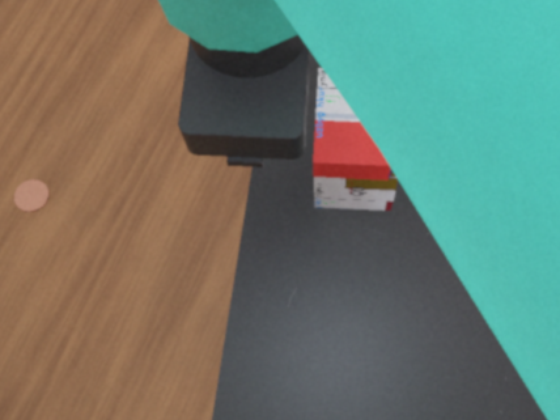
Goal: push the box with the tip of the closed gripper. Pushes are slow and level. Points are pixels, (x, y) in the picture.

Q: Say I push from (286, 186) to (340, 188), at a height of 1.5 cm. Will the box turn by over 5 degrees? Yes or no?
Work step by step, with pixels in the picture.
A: In the picture, it goes mostly right.
The center of mass is at (356, 142). Projected to the push's height, it's at (355, 156).
The push's line passes below the center of mass.
Pushing right, below the center of mass, turns it counterclockwise.
Answer: Yes
